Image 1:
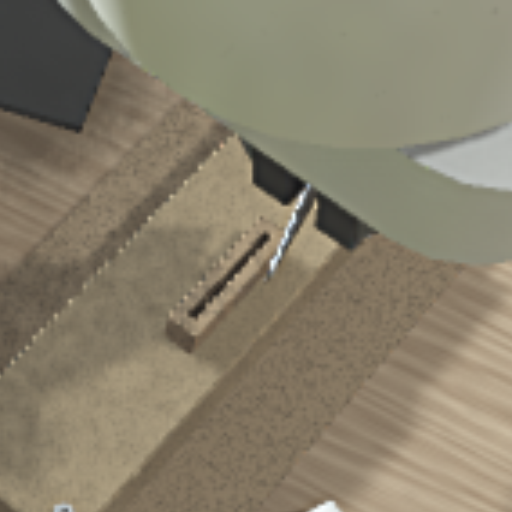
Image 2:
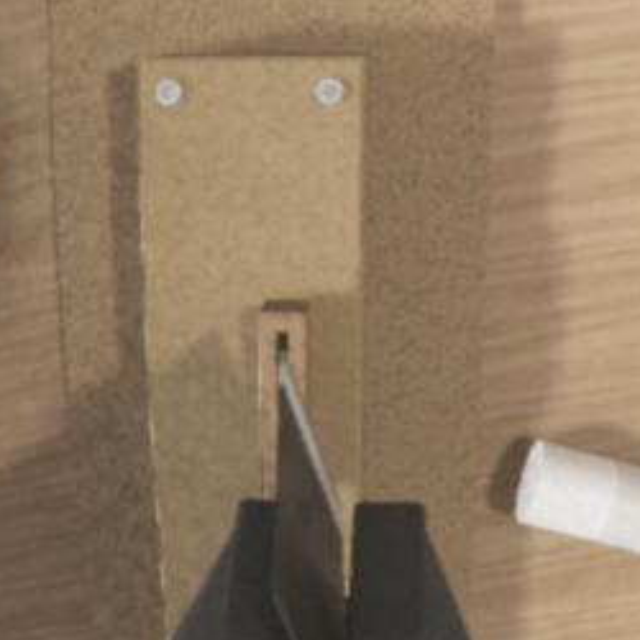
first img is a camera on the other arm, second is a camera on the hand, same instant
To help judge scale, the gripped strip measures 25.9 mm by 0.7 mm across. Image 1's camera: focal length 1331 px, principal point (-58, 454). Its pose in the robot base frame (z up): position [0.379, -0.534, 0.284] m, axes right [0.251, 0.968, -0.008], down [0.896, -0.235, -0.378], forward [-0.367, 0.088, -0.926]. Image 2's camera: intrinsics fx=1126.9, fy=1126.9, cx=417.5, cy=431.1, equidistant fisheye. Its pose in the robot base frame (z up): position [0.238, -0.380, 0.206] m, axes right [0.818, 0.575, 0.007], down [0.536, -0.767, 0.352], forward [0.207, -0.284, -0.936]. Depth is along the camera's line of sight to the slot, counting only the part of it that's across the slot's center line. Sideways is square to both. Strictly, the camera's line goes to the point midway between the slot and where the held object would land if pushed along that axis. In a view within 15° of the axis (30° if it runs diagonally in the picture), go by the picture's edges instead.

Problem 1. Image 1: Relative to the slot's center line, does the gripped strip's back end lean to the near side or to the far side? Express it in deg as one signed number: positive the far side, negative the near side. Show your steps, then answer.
If it were straight, the gripped strip would be seen about 34° from end-on
It's seen about 26° from end-on
Its back end leans 34 - 26 = 8° to the near side, so its tip points to the far side
Answer: -8
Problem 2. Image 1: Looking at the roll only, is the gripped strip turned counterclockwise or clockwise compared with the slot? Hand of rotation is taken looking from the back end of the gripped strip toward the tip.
Counterclockwise
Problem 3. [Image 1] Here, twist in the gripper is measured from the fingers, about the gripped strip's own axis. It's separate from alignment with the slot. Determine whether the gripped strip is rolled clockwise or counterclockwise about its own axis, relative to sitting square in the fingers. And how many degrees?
Counterclockwise, 17°
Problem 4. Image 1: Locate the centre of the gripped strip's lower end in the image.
(288, 228)
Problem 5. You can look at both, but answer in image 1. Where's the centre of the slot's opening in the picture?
(230, 274)
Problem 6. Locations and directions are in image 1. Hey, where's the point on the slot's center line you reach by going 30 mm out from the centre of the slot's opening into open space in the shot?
(260, 195)
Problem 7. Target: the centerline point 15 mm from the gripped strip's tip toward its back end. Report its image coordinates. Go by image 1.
(307, 196)
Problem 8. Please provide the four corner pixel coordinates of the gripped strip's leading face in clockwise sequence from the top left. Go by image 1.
(309, 174), (312, 175), (267, 283), (264, 282)
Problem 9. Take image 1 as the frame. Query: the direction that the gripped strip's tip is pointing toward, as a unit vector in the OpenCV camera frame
[0.02, 0.24, 0.97]
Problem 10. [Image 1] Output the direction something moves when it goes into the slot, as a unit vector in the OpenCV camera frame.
[0.01, 0.38, 0.93]
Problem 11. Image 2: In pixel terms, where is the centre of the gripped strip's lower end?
(311, 430)
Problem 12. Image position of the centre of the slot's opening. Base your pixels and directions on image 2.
(283, 412)
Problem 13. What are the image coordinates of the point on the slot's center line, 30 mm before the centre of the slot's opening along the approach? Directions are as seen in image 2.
(260, 487)
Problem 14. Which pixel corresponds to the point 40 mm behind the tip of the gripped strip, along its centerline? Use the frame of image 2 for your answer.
(315, 596)
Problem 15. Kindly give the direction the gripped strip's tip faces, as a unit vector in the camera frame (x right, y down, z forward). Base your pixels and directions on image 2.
[-0.09, -0.46, 0.88]
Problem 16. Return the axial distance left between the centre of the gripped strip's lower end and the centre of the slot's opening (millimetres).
19.7 mm
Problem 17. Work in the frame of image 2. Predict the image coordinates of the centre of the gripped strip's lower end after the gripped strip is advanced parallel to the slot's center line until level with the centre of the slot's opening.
(322, 387)
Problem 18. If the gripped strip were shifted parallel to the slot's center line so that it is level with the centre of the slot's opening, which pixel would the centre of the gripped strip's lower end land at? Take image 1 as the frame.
(267, 278)
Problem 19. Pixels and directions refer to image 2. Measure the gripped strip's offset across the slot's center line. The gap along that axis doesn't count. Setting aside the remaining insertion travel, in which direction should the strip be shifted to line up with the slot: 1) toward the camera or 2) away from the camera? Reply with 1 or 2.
2
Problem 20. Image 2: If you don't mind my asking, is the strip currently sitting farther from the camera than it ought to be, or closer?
closer
